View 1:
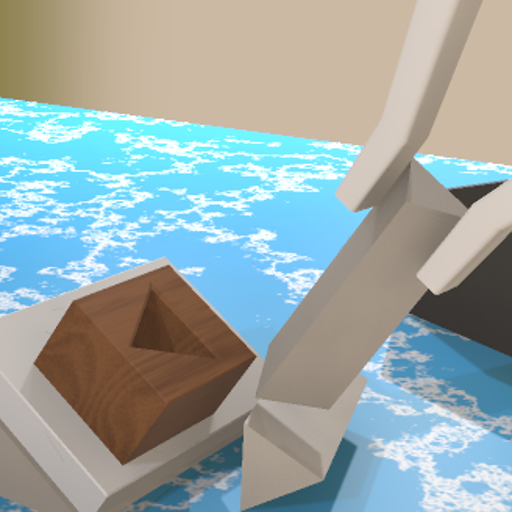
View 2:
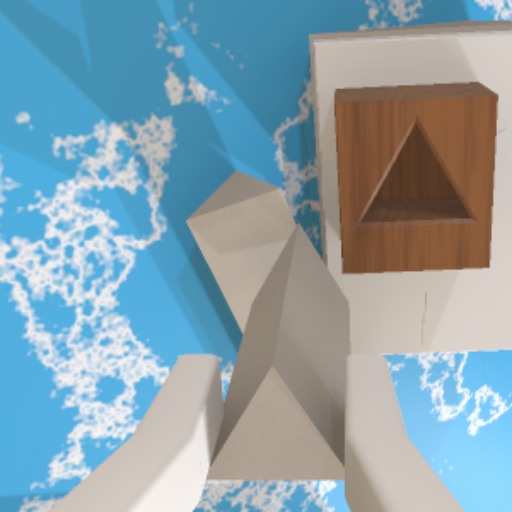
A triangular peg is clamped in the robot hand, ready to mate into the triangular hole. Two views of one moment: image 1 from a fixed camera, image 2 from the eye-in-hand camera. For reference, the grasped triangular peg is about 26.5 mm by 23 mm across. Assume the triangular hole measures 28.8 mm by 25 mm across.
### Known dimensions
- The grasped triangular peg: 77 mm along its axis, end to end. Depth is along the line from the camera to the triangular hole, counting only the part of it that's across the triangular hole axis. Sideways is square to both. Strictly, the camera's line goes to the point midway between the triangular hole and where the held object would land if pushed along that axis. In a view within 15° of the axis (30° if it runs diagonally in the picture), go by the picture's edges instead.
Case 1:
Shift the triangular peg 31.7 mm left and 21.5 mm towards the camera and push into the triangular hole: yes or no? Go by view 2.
No. That move goes the wrong way. Twist the triangular peg 3 deg counterclockwise, as seen from its tail end. Move the triangular peg 31.7 mm right and 21.5 mm towards the camera. Then guide it straight in.
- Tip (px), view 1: (284, 383)
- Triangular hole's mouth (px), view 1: (168, 328)
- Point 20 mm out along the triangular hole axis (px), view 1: (202, 280)
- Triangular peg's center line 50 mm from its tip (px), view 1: (378, 263)
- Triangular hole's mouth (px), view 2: (416, 190)
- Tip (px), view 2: (300, 276)
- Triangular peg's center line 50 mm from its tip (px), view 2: (287, 367)
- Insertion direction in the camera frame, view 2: [0.00, -0.43, 0.90]
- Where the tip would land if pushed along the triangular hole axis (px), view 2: (300, 276)
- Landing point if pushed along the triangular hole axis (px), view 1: (284, 383)
